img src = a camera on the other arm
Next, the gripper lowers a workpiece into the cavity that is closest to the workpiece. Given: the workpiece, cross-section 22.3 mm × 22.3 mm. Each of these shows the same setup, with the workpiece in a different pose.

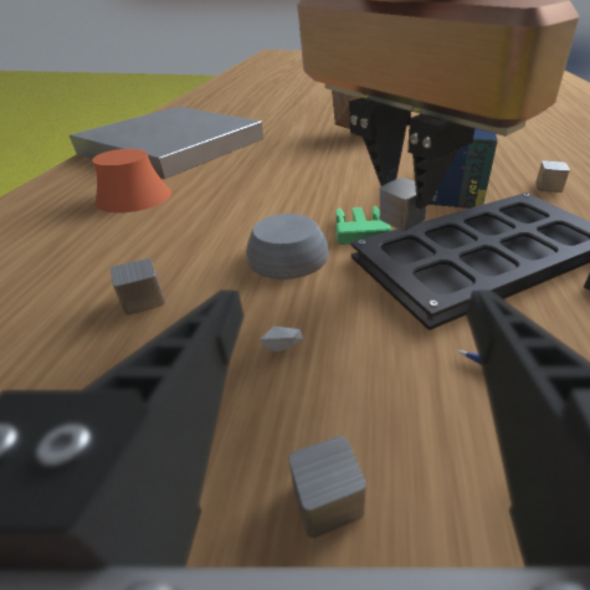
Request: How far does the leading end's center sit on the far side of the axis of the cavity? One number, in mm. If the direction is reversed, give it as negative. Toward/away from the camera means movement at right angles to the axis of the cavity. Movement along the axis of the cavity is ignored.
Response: -5
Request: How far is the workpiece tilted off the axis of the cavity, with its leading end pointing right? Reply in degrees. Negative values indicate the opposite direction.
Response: 2
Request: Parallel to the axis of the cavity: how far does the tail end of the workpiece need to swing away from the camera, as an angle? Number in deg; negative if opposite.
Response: 3
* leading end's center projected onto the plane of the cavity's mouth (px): (399, 251)

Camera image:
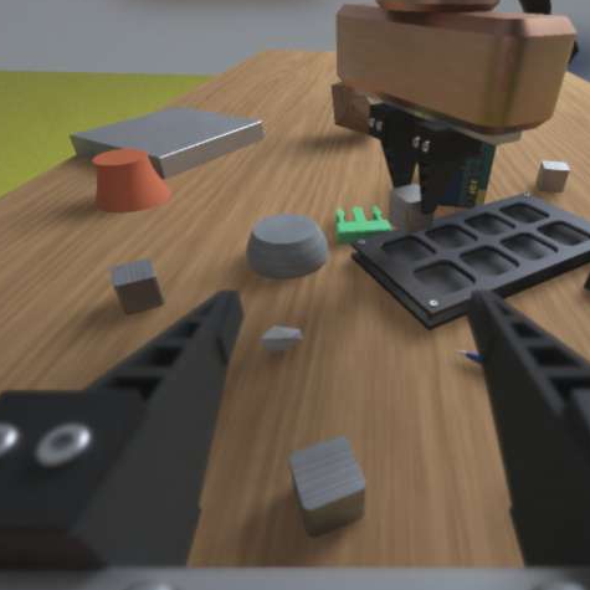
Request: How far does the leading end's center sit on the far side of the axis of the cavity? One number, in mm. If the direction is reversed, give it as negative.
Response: 0
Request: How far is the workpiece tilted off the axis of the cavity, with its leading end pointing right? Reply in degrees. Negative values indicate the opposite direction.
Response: 0
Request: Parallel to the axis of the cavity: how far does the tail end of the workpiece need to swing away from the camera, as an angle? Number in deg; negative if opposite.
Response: 0
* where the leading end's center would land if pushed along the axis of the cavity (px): (407, 248)

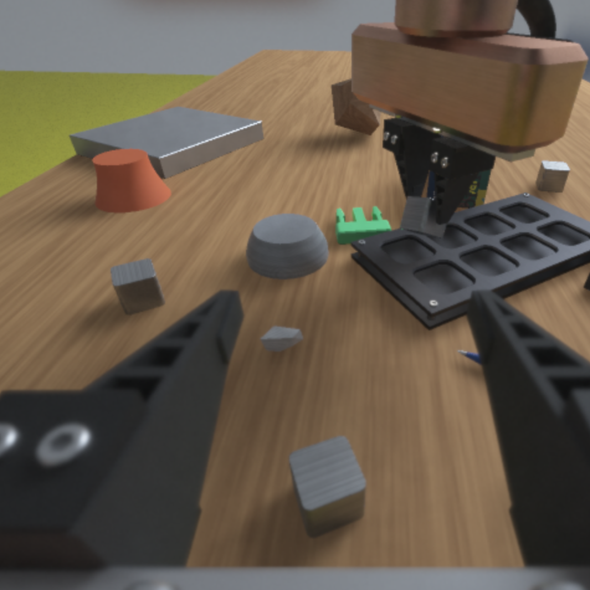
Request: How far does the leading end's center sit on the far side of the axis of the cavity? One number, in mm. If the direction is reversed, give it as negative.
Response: 1
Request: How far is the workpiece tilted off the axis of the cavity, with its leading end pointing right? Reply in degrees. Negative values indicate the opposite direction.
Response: -8
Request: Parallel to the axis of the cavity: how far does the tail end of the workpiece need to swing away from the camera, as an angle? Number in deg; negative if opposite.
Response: -31
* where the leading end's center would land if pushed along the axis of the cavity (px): (419, 248)

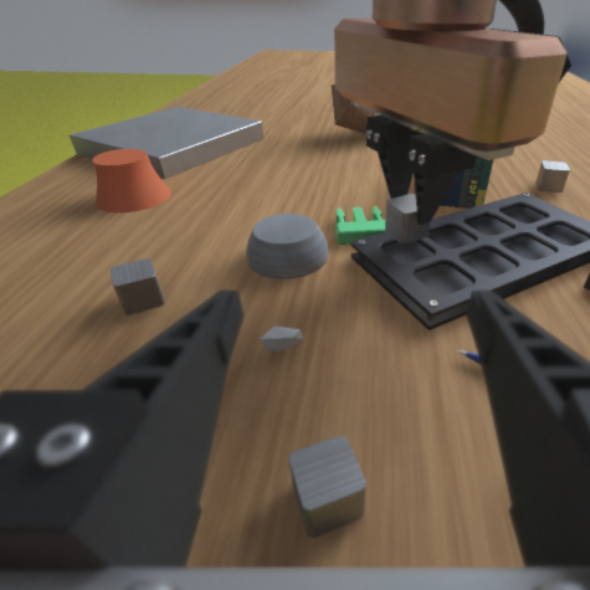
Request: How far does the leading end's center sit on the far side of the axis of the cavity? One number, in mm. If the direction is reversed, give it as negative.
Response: 0
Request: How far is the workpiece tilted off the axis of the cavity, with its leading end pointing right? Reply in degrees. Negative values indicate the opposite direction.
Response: 0
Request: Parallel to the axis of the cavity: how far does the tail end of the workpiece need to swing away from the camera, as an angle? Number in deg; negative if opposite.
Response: 0
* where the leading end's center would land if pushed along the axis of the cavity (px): (405, 247)
